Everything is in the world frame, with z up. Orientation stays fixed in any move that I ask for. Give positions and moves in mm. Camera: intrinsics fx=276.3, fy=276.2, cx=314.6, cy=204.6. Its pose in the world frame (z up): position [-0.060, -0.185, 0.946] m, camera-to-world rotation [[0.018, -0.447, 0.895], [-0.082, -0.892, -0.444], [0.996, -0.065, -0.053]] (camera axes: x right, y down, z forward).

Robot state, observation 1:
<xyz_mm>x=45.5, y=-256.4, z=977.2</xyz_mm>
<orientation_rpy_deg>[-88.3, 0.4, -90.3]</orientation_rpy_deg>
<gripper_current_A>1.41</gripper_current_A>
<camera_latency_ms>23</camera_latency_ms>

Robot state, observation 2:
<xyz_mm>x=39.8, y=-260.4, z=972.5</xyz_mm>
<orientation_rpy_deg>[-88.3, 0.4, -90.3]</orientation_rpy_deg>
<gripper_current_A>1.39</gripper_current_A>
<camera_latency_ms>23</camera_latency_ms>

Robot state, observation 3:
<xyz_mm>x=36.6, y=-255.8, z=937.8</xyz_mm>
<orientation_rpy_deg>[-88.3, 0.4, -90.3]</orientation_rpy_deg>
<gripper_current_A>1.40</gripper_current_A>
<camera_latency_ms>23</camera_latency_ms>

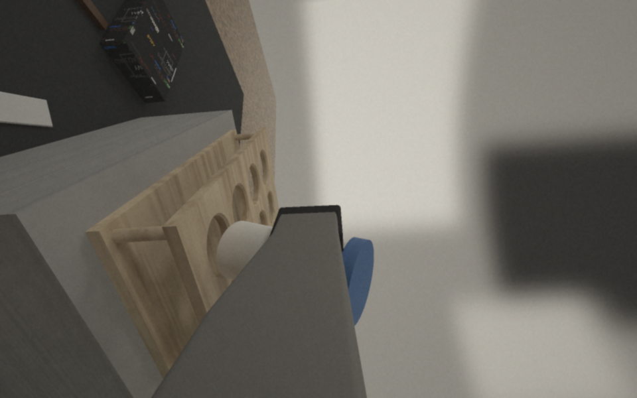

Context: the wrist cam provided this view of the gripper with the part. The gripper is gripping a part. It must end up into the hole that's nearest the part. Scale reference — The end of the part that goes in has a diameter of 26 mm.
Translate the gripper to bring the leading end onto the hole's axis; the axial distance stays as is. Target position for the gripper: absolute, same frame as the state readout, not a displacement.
x=36.6, y=-253.3, z=937.8
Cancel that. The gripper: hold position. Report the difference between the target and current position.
x=0.0, y=0.0, z=0.0
